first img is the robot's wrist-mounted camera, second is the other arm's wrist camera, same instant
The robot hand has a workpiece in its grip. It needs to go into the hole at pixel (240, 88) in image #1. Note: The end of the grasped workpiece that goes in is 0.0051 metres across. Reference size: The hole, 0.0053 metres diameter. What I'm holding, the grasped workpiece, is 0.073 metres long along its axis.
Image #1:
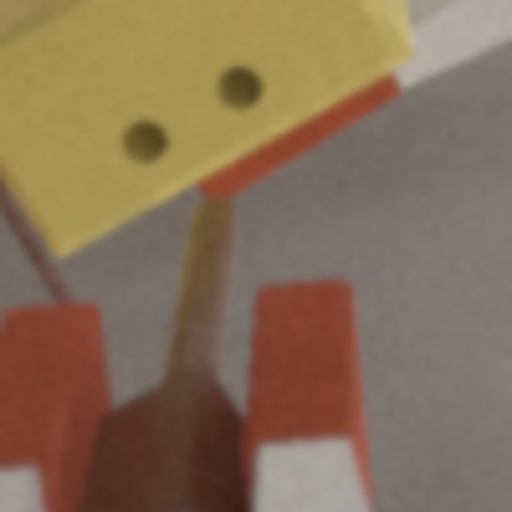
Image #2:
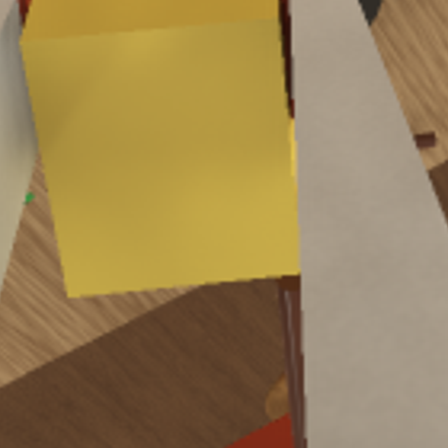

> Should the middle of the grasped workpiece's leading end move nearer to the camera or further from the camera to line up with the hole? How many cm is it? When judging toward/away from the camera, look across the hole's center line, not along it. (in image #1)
0.74 cm nearer
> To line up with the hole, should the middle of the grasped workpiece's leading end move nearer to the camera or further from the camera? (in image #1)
nearer
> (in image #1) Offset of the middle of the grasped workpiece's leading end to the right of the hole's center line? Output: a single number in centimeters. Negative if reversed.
-0.06
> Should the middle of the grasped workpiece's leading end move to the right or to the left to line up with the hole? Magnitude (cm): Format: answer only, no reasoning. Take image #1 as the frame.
0.06 cm right
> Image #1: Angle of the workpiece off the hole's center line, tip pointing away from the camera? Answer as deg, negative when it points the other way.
0
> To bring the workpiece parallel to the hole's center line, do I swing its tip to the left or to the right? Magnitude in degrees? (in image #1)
0°
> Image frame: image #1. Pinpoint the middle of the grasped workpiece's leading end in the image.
[215, 218]
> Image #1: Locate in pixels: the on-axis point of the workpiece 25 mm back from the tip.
[201, 313]
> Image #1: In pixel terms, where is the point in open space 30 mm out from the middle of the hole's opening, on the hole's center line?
[228, 174]
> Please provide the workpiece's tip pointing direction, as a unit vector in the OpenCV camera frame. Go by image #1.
[-0.07, -0.27, 0.96]
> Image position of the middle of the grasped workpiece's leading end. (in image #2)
[293, 276]
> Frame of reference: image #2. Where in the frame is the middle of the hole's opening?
[240, 174]
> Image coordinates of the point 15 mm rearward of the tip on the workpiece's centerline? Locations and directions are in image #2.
[301, 355]
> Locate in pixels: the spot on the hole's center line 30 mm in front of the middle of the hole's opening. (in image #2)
[259, 346]
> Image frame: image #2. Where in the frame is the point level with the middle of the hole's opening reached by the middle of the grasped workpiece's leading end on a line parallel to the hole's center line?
[280, 143]
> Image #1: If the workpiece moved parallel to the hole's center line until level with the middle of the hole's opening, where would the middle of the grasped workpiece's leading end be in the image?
[226, 147]
